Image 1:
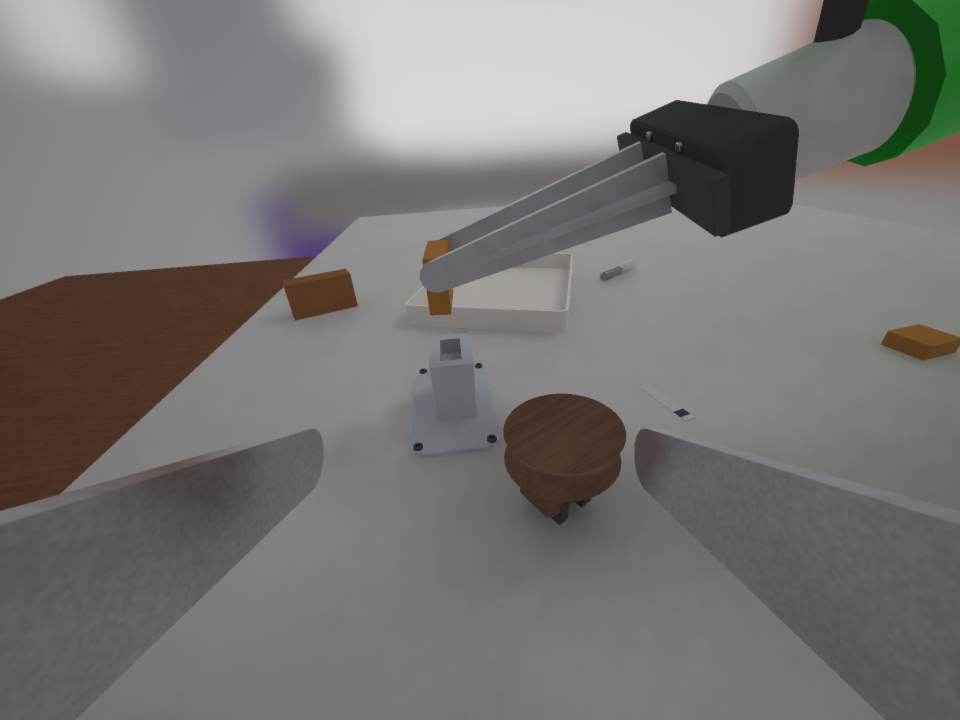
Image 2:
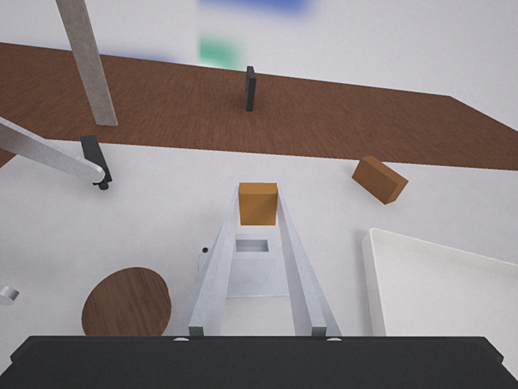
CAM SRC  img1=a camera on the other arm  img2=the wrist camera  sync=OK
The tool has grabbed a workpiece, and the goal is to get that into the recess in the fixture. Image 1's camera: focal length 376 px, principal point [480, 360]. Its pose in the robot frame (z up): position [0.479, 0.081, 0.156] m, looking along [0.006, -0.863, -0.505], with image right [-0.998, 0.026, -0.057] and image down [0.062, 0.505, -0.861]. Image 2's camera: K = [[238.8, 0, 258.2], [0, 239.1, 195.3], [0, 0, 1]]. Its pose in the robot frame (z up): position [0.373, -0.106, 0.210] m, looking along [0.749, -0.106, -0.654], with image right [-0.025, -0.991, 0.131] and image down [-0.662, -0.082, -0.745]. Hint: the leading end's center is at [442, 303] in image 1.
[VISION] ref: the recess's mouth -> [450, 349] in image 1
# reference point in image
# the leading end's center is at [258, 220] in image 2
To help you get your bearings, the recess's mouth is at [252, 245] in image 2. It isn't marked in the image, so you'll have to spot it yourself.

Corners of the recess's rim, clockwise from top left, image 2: [235, 239], [267, 239], [269, 251], [236, 251]
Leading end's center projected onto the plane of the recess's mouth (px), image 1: [447, 348]
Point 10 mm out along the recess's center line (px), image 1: [448, 334]
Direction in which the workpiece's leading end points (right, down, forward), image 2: [0.00, 0.74, 0.67]

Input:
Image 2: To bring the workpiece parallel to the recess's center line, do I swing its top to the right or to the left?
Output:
Right

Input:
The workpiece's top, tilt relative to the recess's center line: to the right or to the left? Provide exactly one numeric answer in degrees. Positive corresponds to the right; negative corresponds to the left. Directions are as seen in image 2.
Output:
-7
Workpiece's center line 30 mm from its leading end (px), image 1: [436, 254]
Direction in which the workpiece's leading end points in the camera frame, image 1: [0.04, 0.79, 0.61]

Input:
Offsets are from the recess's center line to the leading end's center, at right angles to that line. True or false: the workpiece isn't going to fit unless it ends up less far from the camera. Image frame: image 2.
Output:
True

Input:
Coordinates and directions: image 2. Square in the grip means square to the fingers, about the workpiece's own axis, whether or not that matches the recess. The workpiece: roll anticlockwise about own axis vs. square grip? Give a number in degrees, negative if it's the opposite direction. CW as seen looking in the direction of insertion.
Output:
0
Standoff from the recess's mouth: 30.0 mm
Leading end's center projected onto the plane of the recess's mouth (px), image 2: [253, 243]
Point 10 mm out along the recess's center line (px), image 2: [253, 238]

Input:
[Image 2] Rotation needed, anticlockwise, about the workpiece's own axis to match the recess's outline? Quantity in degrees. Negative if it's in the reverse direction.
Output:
5
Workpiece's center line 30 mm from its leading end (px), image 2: [258, 191]
